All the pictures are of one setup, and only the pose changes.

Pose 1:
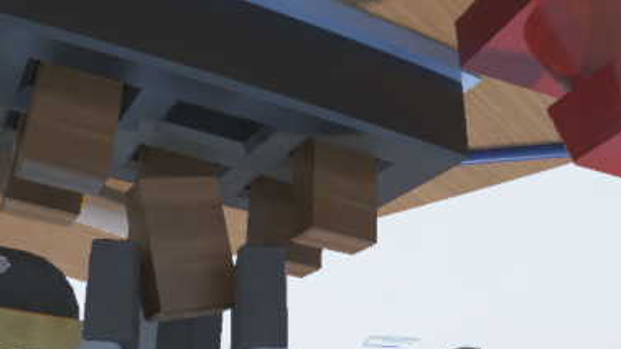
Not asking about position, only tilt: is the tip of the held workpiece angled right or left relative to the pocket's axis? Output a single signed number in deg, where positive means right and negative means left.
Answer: -15.9

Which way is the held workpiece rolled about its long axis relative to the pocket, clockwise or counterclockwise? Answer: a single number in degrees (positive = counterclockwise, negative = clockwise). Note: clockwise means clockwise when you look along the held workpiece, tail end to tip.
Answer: -1.7

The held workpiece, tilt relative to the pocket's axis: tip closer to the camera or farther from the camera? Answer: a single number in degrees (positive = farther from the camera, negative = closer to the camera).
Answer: -5.9

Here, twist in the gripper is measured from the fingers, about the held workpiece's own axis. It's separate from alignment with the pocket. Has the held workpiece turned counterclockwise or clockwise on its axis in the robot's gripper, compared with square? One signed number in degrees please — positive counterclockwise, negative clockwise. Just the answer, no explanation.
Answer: -23.4

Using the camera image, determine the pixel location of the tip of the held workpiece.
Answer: [169, 182]

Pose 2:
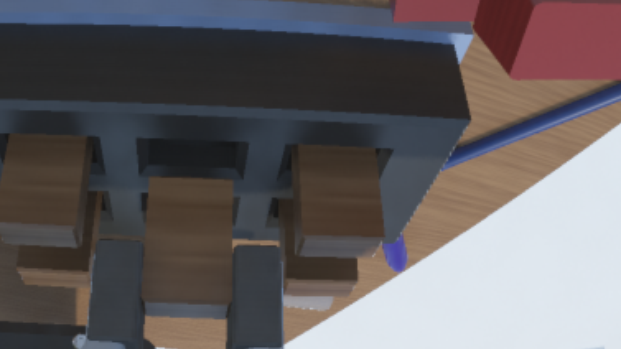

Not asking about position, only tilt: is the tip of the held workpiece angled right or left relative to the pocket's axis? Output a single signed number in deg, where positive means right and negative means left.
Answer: 0.0

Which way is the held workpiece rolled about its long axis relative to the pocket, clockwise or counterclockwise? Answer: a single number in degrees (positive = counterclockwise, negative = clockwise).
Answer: 0.0

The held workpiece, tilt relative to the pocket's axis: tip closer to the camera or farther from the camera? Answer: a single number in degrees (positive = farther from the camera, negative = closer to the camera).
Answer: 0.0

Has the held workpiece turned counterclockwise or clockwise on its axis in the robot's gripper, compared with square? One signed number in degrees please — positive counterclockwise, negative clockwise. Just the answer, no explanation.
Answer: 0.0

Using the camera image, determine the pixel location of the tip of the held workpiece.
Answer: [190, 187]

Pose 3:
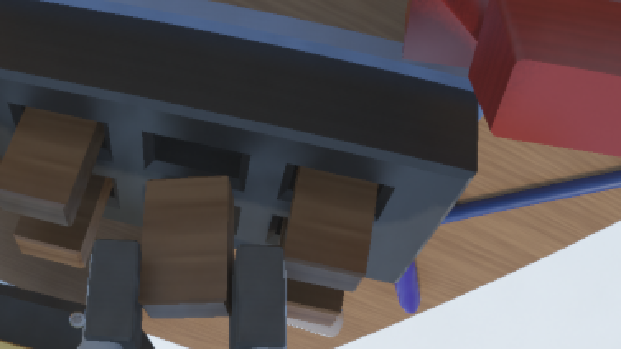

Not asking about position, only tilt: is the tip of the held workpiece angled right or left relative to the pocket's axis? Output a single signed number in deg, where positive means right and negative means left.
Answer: -11.9

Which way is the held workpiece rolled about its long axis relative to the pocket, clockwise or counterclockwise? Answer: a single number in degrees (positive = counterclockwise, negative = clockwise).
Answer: 11.2

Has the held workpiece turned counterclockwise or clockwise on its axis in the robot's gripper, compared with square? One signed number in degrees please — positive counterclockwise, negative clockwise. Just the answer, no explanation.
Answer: 11.2

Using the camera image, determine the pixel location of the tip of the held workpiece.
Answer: [190, 187]

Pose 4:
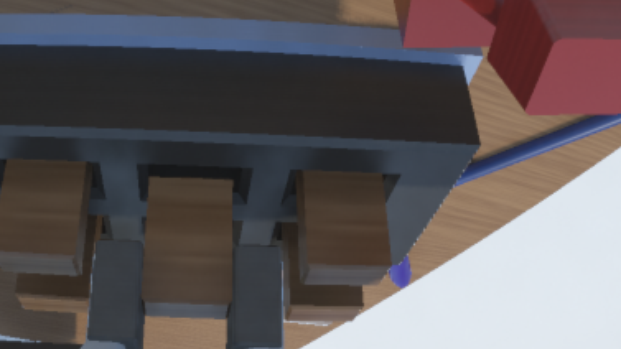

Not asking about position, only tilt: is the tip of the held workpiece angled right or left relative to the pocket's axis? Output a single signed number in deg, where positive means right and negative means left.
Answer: 0.0

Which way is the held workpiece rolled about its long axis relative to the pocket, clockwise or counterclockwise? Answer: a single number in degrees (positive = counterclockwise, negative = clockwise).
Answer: 0.0

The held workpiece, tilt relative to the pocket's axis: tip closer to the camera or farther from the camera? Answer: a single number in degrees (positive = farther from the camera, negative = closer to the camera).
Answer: 0.0

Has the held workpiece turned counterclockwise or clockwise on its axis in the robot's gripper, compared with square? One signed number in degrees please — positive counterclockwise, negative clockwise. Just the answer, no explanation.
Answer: 0.0

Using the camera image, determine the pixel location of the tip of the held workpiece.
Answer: [190, 187]
